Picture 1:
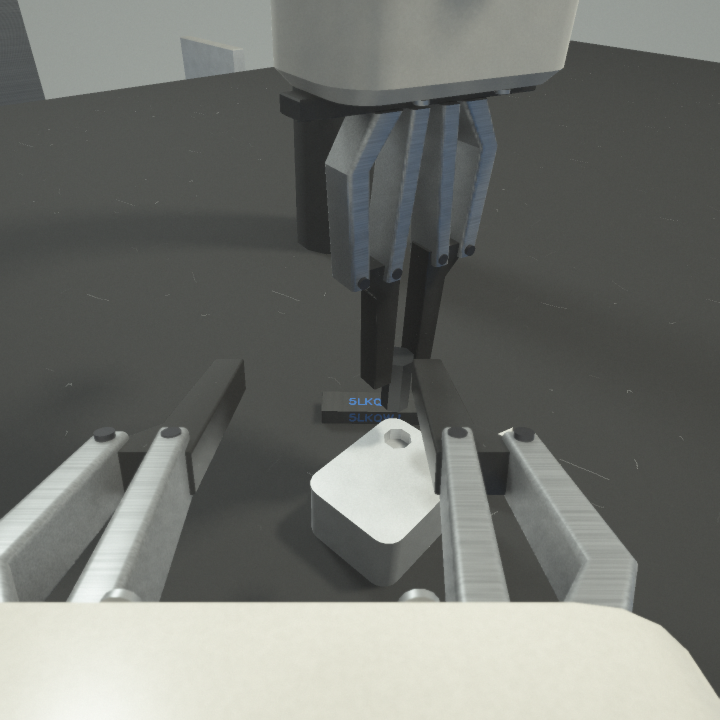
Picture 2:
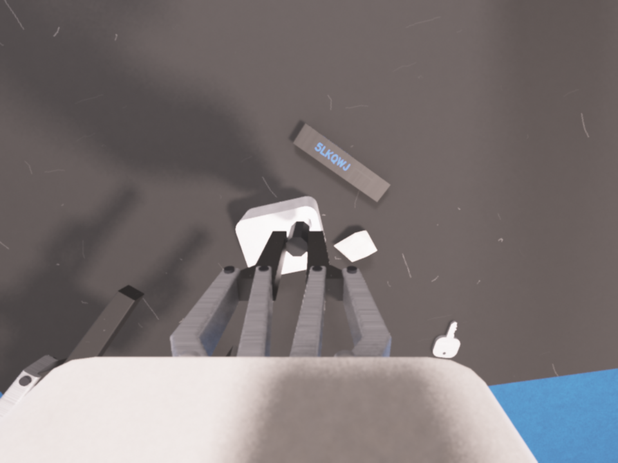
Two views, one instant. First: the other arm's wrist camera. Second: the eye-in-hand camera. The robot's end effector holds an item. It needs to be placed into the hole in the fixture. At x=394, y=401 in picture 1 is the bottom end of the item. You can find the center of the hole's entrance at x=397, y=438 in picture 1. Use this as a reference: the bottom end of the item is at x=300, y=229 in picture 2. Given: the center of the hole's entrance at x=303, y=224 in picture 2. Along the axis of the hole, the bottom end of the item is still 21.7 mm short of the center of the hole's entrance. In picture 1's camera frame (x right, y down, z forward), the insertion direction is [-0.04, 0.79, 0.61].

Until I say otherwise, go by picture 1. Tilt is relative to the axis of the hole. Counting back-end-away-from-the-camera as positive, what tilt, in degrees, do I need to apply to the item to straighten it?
2 degrees
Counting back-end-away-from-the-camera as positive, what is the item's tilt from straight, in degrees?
-2 degrees
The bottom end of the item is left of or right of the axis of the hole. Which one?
left
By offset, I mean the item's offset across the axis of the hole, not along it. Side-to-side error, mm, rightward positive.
-3.3 mm
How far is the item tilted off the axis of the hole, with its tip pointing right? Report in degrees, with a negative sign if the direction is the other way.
0
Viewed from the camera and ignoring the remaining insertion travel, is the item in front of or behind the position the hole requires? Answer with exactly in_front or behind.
behind
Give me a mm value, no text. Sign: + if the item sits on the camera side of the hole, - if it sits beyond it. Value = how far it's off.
-2.2
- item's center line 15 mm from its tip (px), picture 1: x=396, y=378
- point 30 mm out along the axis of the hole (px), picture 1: x=402, y=392
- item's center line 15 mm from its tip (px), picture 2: x=298, y=238
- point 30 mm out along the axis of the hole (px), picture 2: x=301, y=239
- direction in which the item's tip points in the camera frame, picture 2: [0.03, -0.38, 0.93]
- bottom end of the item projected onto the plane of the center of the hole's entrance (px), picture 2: x=301, y=219
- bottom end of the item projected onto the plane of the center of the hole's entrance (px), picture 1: x=391, y=434
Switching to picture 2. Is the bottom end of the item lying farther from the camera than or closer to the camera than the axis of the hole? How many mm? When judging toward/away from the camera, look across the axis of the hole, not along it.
3.6 mm closer
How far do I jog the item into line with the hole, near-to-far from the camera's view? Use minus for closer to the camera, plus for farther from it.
+3.6 mm
